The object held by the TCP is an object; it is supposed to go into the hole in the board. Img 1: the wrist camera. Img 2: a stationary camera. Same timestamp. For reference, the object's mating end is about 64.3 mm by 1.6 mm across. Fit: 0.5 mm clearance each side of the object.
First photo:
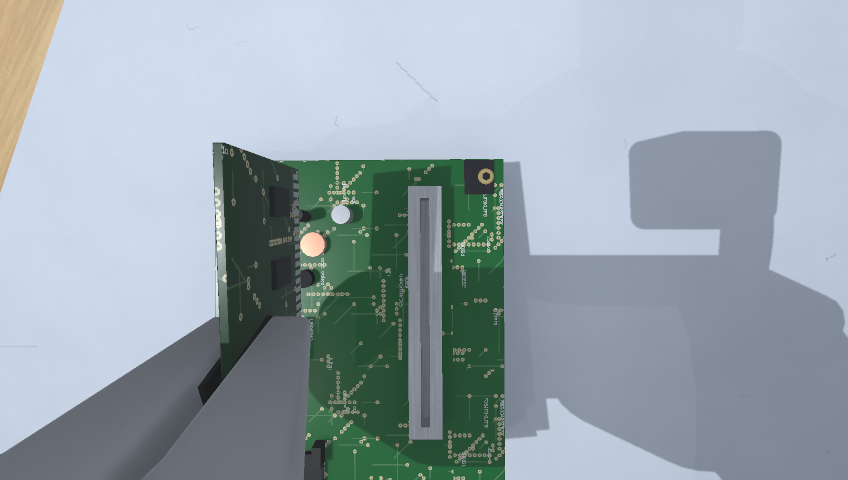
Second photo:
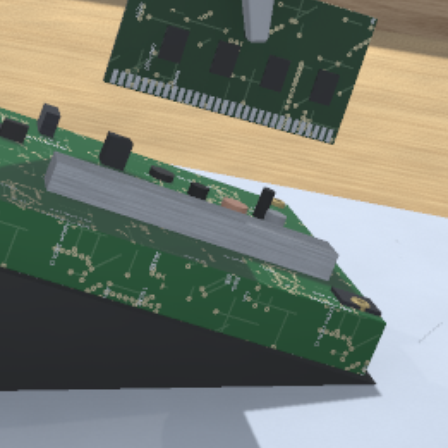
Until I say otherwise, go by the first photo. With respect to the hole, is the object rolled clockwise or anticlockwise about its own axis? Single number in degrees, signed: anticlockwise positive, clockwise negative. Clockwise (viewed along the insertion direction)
0

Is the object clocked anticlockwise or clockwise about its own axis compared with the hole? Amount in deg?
0 deg

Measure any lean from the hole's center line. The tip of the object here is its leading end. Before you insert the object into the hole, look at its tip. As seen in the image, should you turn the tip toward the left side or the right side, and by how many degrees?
The right side, 2 degrees

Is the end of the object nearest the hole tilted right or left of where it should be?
left

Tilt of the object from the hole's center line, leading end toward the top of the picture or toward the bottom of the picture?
Up

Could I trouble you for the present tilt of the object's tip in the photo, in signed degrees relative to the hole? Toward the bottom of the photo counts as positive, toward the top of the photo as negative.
-4°

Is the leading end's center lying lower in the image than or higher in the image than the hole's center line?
Higher

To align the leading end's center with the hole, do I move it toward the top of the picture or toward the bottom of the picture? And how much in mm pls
Down, 5 mm
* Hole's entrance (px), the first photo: [425, 312]
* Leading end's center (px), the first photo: [298, 304]
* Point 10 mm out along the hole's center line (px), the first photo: [424, 320]
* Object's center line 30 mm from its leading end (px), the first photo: [242, 348]
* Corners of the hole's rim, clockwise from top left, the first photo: [420, 199], [429, 198], [430, 426], [421, 426]
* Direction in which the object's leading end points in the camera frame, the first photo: [-0.02, -0.07, 1.00]
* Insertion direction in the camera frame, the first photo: [0.01, 0.00, 1.00]
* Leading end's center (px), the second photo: [220, 113]
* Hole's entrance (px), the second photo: [199, 203]
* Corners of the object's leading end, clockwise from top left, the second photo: [106, 81], [327, 142], [329, 144], [107, 83]
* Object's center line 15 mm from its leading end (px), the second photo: [238, 59]
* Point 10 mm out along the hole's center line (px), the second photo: [215, 165]
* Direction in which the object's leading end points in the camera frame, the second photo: [-0.31, 0.93, 0.19]
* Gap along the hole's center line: 17 mm
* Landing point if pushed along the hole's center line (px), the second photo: [196, 174]
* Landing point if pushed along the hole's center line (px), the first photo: [318, 294]
